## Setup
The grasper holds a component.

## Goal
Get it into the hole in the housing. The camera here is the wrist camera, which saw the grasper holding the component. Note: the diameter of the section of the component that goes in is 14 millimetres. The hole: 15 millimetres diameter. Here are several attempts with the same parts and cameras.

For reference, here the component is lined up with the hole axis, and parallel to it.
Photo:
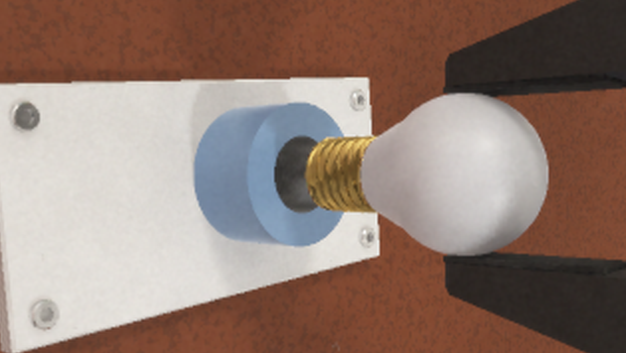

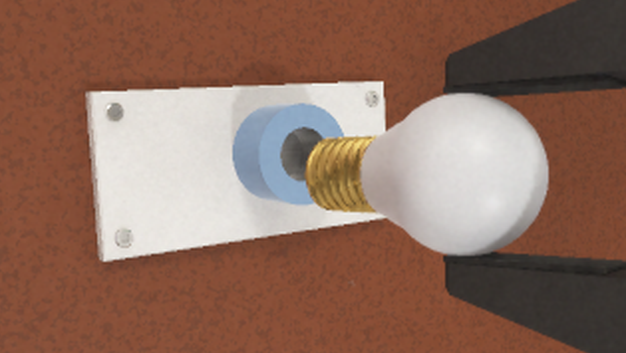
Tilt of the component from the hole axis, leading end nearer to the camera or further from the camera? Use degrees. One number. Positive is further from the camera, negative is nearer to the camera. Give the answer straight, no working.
-13.2
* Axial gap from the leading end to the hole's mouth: 62 mm
